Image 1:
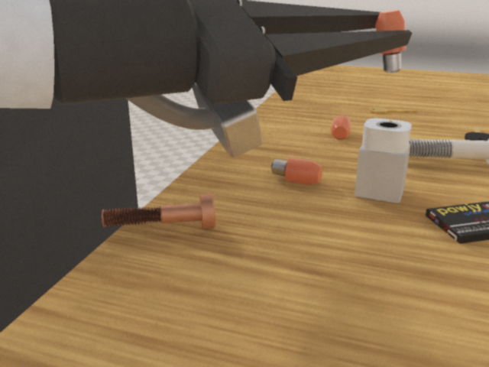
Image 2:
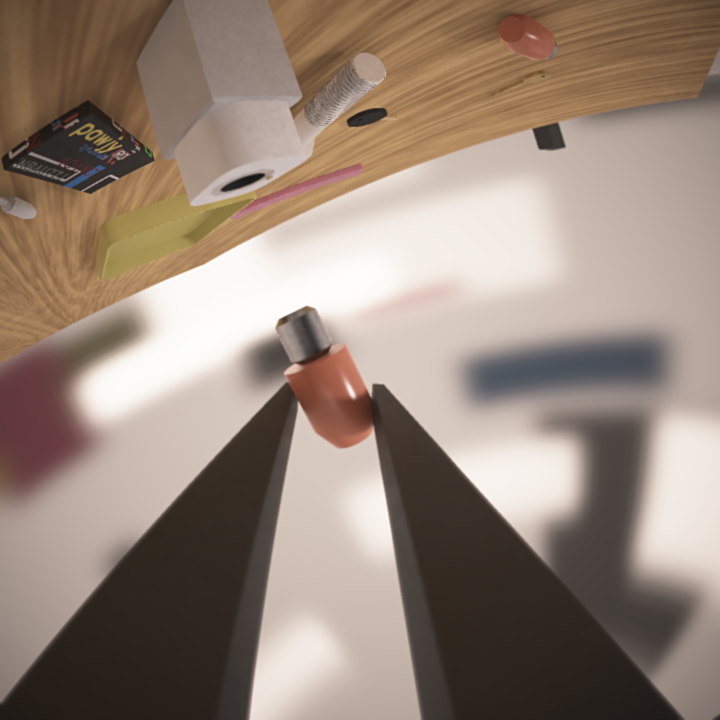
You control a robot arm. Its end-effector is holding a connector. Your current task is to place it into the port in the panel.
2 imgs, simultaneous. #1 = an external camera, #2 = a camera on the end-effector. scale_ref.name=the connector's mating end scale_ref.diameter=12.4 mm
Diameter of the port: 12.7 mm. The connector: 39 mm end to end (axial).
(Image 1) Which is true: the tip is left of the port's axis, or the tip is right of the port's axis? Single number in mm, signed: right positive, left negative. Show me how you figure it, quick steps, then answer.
Tip at (392,71), port at (388,125)
Gap along the axis ≈ 37.6 mm
Pushed straight in, it lands at (386,124)
Its miss has a component of 2.4 px left
Scale that way ≈ 1.46 px/mm
Offset = 2.4 / 1.46 = 1.6 mm
=> -1.6

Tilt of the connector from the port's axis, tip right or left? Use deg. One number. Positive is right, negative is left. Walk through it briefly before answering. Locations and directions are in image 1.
Tip at (392,71)
30 mm back along its center line: (390,26)
If it were straight, that would be at (397,25)
The difference has a component of 7.3 px left
At about 1.58 px/mm, that's 7.3 / 1.58 = 4.6 mm
Its rear end leans asin(4.6 / 30) = 9° that way, so its tip points right
=> 9
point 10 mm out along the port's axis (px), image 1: (390,111)
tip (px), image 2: (292,311)
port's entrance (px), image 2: (242,182)
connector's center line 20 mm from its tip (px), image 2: (324,377)
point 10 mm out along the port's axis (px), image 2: (254,216)
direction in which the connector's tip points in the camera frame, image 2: [-0.41, -0.89, -0.22]
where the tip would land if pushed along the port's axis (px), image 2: (245,180)
